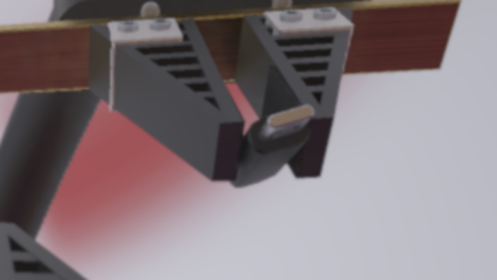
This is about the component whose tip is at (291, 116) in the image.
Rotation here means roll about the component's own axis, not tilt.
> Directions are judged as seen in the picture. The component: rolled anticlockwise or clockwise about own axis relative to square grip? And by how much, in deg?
Anticlockwise, 15°
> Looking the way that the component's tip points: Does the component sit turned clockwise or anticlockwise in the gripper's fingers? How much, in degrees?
Clockwise, 15°
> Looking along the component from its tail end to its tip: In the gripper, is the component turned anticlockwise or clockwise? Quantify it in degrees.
Clockwise, 15°
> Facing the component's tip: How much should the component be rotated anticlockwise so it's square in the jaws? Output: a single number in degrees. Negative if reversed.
-15
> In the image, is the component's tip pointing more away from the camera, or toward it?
Toward
